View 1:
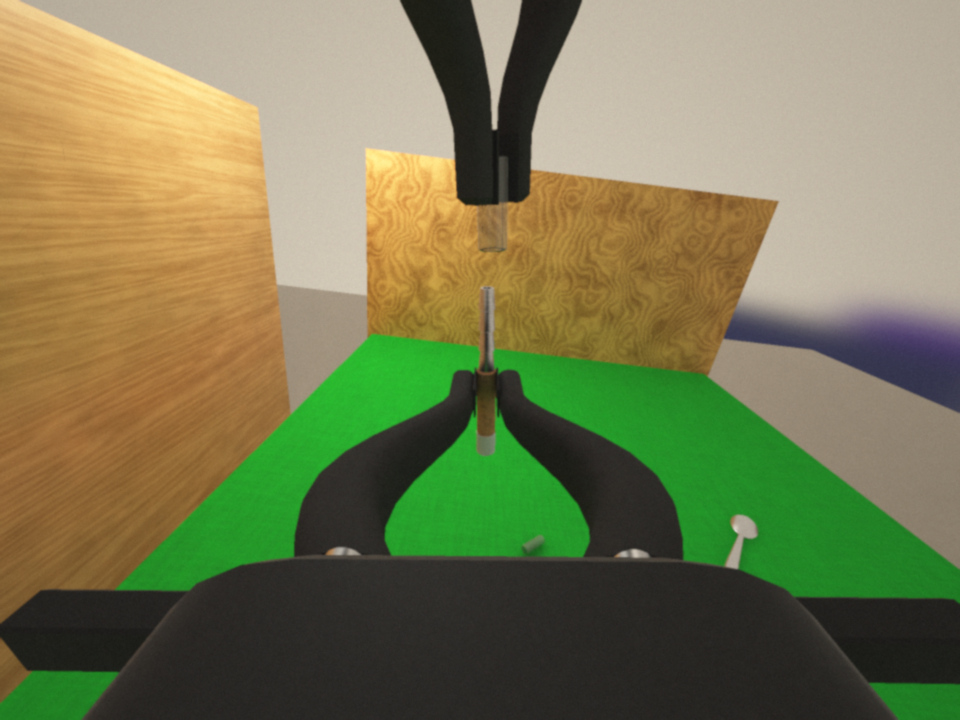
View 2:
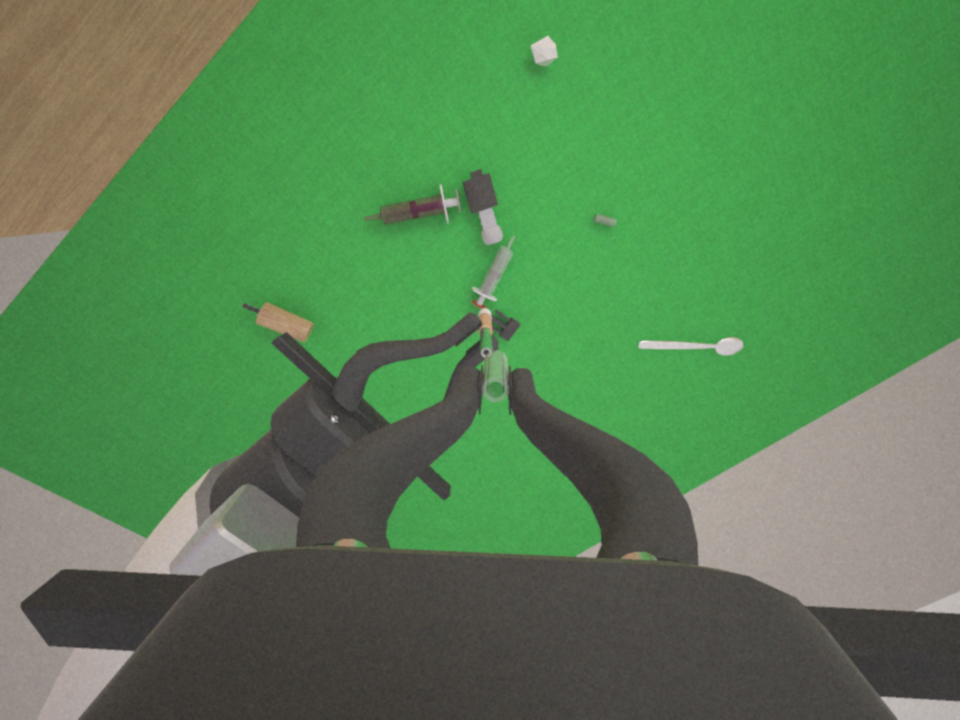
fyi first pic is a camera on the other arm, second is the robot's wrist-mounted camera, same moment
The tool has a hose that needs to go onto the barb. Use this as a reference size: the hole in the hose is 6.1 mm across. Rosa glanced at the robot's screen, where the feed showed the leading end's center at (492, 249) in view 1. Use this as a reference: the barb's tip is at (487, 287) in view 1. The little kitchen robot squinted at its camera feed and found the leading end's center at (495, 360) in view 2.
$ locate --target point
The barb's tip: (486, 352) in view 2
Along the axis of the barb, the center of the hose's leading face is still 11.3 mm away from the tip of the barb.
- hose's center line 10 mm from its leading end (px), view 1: (492, 215)
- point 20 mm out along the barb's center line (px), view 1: (487, 220)
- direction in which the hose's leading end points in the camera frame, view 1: [0.03, 0.89, 0.45]
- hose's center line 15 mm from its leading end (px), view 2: (495, 376)
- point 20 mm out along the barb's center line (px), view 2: (487, 371)
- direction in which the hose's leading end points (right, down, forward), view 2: [0.05, -0.38, 0.92]
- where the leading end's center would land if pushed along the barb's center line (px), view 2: (494, 350)
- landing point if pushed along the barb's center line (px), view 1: (492, 285)
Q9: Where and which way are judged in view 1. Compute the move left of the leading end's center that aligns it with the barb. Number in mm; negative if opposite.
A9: 1.6
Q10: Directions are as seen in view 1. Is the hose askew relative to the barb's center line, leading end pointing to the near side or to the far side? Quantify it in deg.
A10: 2.3° to the far side
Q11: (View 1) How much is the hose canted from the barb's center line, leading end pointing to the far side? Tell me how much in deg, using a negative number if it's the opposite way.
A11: 2.3
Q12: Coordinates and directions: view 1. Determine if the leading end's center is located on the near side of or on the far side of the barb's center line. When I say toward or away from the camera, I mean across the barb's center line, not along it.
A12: far side
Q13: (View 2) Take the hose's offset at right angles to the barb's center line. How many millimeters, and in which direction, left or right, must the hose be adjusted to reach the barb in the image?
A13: 3.7 mm, left
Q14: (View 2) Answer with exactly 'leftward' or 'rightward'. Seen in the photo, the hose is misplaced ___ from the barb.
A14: rightward
